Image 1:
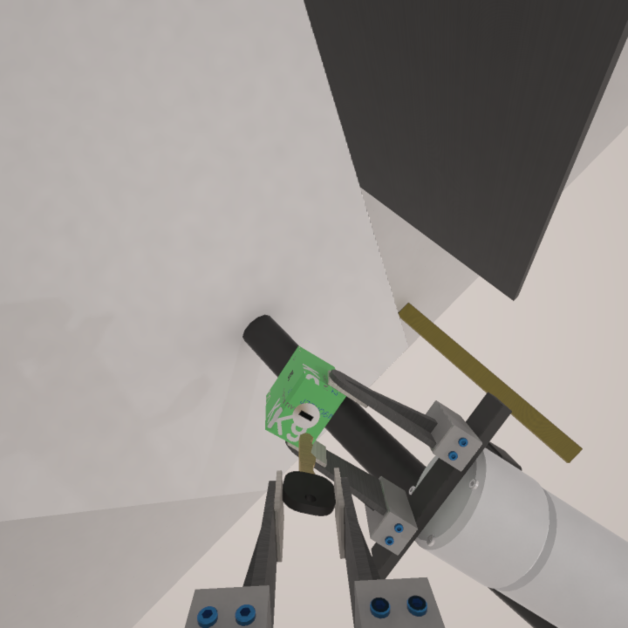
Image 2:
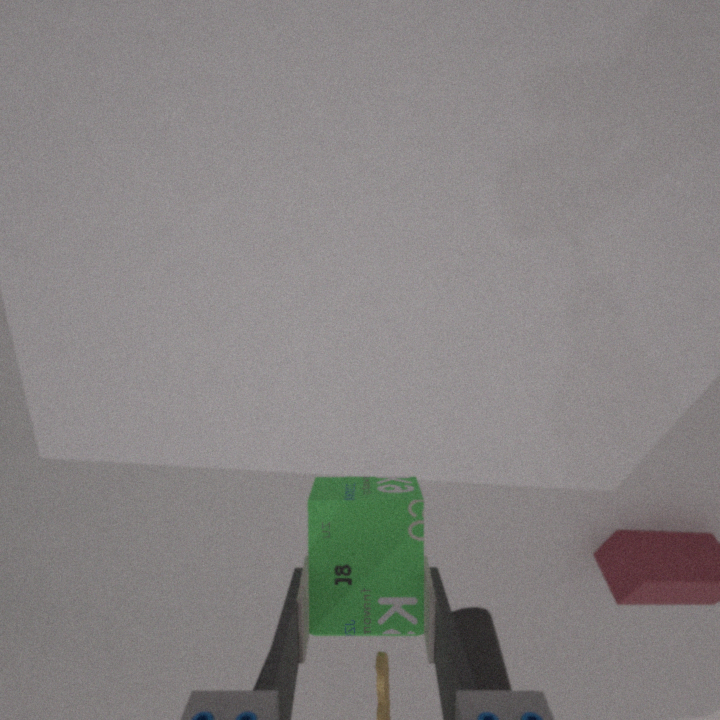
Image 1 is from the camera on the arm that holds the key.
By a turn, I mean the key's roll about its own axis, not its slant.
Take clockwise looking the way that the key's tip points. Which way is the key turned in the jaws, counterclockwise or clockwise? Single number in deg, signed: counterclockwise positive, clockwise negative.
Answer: -16
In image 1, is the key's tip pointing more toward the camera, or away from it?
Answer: away
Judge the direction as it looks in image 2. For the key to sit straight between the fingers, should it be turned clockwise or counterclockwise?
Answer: clockwise
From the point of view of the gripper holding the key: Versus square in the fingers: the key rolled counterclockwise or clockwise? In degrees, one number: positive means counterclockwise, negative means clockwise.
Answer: -16
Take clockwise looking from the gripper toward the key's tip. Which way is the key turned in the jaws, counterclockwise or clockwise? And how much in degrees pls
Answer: clockwise, 16°
